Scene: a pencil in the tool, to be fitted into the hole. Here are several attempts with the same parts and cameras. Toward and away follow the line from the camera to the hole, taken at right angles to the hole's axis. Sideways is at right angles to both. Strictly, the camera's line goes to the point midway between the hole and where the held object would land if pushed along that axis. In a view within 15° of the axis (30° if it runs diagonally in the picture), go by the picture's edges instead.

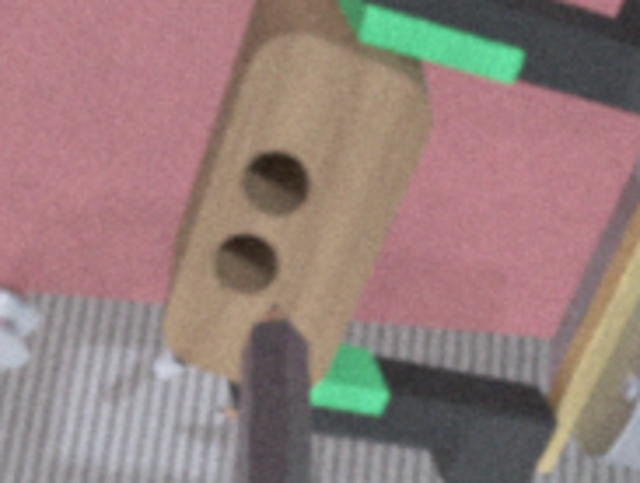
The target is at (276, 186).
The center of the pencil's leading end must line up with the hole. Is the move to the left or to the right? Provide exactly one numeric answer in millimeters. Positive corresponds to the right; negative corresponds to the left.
0.0
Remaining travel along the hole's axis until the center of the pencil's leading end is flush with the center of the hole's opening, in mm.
45.9 mm

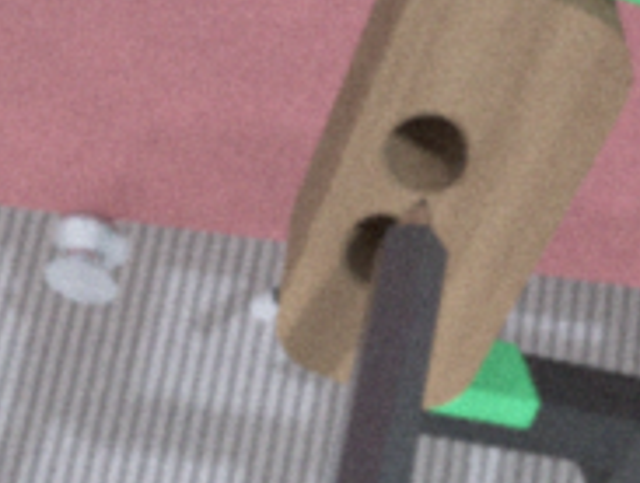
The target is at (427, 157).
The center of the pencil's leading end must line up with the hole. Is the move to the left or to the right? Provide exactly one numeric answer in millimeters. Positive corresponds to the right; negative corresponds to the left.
+0.7
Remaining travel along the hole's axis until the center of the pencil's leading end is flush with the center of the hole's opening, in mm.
1.2 mm

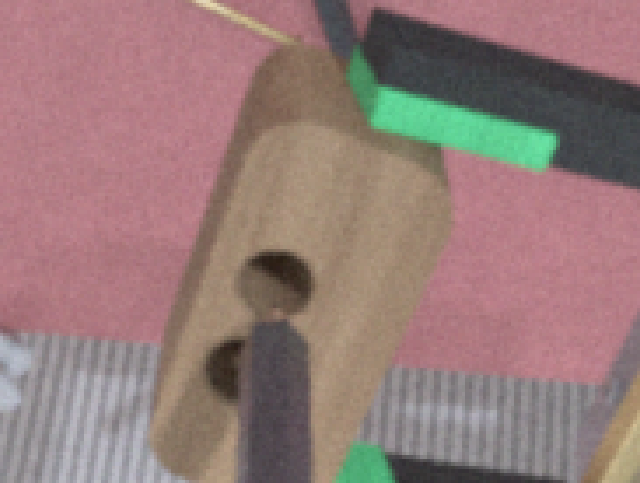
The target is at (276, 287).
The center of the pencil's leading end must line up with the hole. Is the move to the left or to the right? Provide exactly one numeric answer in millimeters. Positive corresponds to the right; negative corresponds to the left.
+0.1
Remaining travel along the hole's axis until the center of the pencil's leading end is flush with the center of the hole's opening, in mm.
6.5 mm

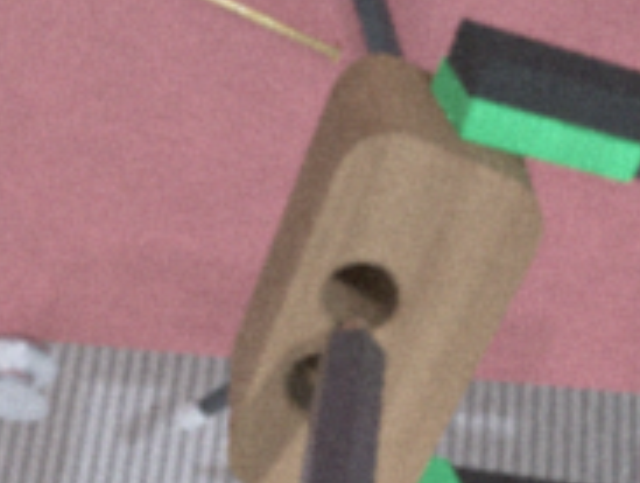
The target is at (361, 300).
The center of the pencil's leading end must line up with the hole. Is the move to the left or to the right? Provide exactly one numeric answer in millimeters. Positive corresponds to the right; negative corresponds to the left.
+0.8
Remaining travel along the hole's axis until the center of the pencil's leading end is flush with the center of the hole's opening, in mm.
2.5 mm

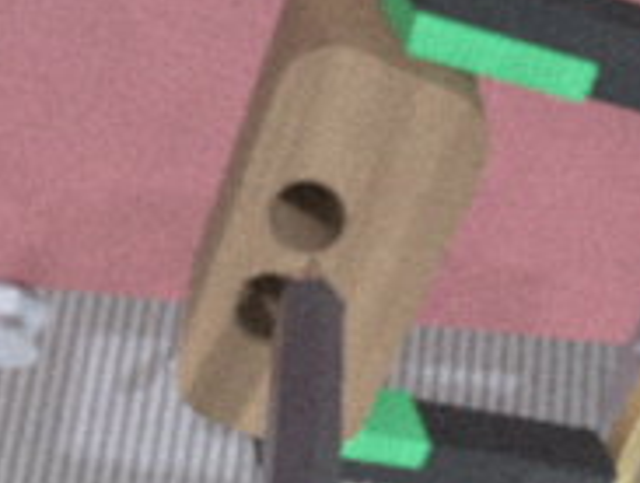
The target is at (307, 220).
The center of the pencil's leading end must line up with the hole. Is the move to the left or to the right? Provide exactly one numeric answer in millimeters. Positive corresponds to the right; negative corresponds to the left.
-0.8
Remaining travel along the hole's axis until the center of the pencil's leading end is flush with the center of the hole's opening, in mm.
8.9 mm

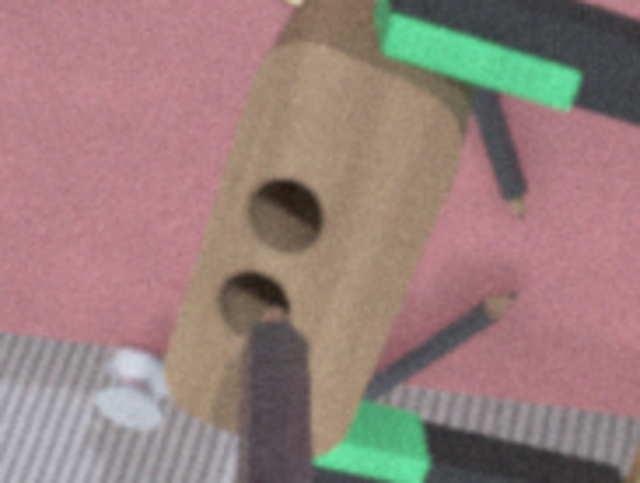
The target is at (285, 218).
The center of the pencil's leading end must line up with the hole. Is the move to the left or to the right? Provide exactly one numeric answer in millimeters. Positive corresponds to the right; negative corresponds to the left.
-4.0
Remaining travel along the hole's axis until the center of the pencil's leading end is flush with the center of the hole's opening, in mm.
11.7 mm

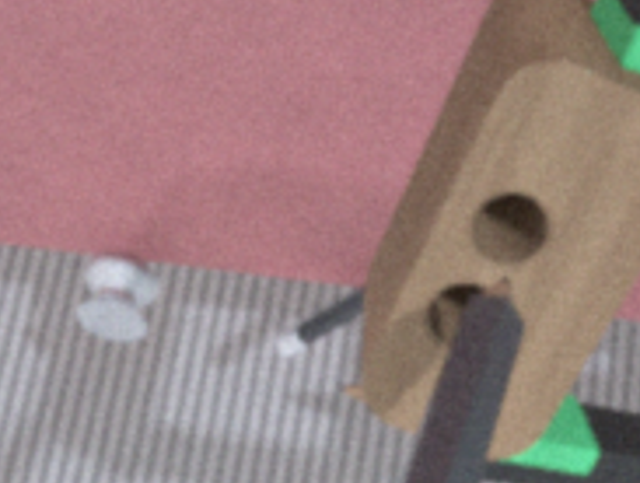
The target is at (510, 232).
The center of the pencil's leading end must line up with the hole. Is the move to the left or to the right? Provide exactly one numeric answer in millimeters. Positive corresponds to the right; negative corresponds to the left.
+1.5
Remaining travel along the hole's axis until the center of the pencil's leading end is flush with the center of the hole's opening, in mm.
10.0 mm

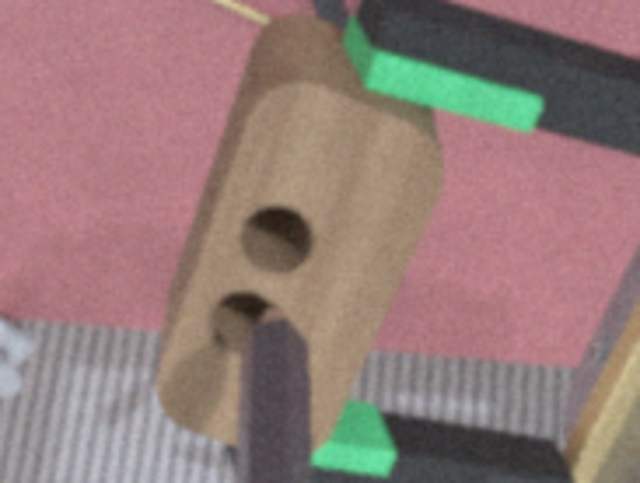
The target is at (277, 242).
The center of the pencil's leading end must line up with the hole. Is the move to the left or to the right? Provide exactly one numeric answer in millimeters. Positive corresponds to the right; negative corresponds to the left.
+0.2
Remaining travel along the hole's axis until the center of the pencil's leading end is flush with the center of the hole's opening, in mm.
22.7 mm
